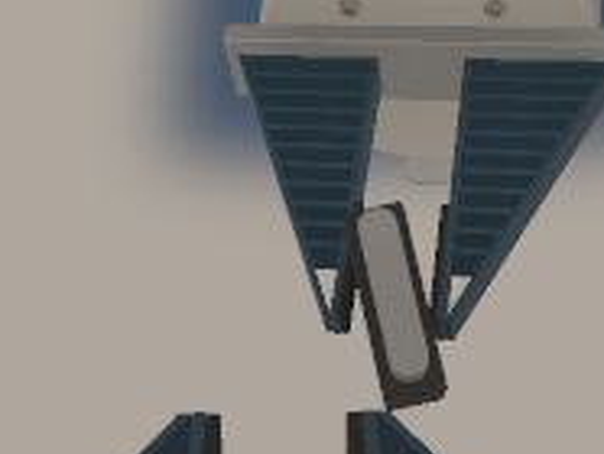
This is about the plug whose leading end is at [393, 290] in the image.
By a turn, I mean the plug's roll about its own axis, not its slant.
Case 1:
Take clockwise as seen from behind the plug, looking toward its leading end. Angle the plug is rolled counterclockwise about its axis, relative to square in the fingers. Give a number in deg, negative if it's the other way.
-18
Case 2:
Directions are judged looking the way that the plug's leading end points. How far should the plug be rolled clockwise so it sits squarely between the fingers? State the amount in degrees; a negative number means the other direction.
-18
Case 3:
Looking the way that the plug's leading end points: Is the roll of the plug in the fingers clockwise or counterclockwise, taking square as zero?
clockwise
